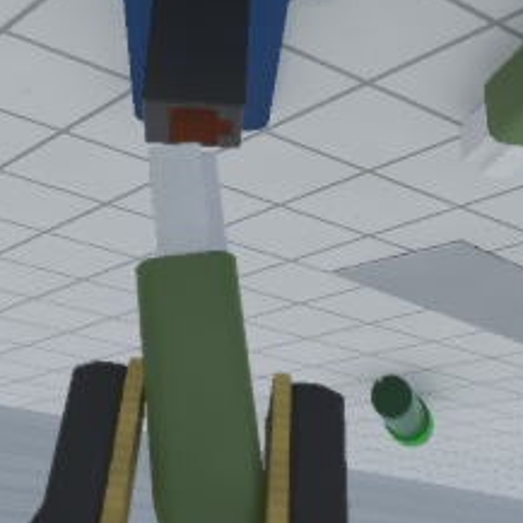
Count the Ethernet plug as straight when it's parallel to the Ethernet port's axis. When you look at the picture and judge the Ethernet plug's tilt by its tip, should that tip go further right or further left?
The tip should go further right.

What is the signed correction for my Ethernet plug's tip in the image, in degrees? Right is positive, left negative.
10°

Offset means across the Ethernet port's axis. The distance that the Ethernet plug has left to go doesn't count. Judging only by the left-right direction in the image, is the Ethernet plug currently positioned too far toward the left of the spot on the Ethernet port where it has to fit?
Yes

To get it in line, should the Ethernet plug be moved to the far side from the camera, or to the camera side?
To the far side from the camera, 5 mm.

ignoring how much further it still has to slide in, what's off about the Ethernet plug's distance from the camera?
it's too close

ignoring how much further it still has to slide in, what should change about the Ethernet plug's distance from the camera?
make it farther
